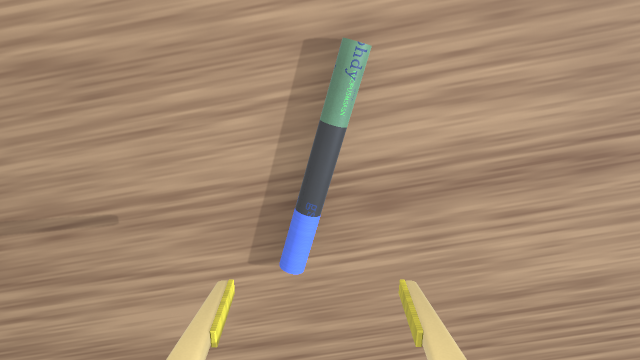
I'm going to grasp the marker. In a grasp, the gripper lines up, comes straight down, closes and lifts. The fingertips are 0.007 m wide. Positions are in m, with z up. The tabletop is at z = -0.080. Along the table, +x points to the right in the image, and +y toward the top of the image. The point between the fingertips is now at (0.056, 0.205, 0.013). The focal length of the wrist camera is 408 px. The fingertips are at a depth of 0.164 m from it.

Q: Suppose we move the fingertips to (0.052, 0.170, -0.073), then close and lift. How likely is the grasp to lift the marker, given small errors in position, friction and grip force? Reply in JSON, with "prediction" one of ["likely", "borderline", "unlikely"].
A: {"prediction": "likely"}

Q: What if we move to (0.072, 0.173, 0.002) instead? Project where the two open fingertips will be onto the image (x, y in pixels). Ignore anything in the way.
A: (278, 332) and (424, 332)

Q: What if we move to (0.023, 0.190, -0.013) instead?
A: (178, 282) and (317, 282)

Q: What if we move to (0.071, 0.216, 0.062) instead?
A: (252, 352) and (488, 352)

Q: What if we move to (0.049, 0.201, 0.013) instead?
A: (218, 294) and (381, 294)

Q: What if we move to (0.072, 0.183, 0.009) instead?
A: (276, 324) and (430, 324)

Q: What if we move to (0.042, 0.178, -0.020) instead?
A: (222, 294) and (354, 294)

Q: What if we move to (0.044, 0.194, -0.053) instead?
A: (236, 236) and (353, 236)
